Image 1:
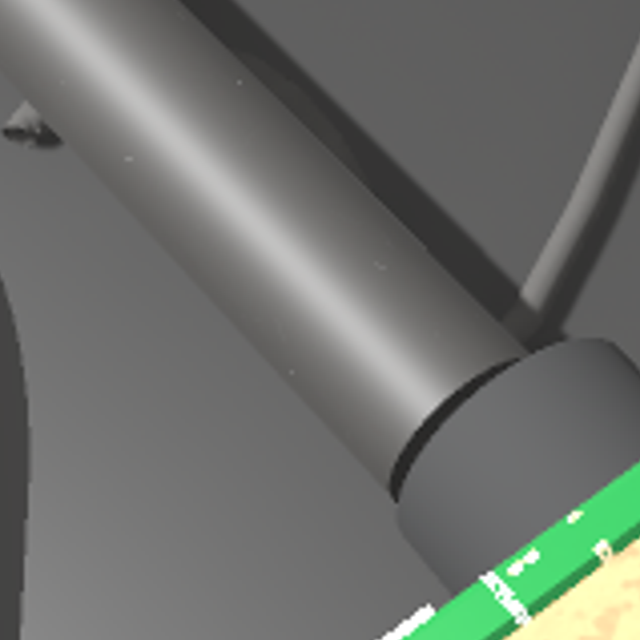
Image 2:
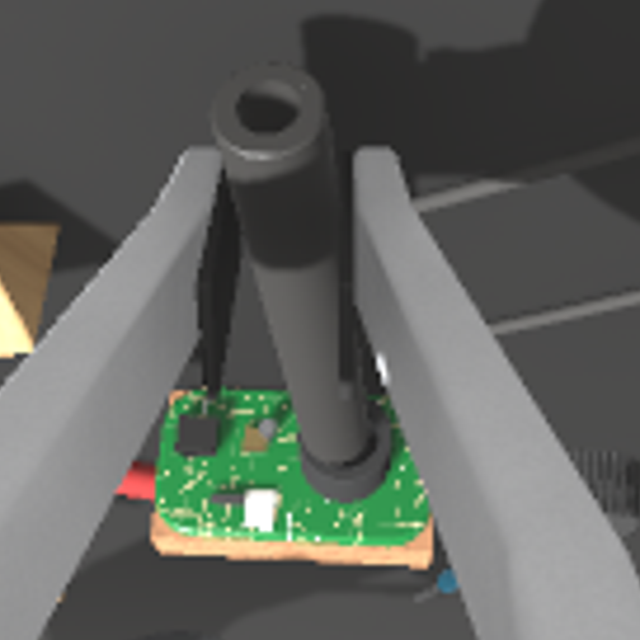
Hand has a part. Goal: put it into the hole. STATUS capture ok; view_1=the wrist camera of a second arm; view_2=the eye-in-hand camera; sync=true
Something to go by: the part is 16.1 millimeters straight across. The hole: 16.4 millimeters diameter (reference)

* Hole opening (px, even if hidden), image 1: (511, 439)
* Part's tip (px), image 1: (468, 432)
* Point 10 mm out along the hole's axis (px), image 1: (440, 357)
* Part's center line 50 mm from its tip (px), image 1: (119, 67)
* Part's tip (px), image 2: (335, 430)
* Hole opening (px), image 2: (345, 434)
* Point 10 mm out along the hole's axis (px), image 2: (345, 419)
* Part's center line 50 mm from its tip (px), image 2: (318, 348)
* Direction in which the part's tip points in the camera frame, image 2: [0.05, 0.48, 0.87]
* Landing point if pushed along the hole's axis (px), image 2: (335, 434)
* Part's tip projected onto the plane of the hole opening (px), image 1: (487, 454)
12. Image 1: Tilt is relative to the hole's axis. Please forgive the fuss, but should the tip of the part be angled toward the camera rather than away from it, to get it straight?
Yes
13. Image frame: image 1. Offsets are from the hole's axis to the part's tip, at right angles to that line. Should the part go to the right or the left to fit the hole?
It should go to the right.
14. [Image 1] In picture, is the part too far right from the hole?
No
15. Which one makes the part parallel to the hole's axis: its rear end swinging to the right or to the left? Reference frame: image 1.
Right
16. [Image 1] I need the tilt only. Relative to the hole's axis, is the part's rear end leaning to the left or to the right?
Left
